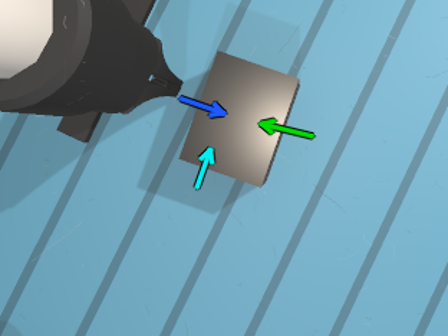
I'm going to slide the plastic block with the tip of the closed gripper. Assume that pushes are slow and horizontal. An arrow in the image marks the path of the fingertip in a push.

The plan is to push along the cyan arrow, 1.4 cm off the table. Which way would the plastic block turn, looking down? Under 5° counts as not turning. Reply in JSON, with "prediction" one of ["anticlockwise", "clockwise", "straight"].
{"prediction": "clockwise"}
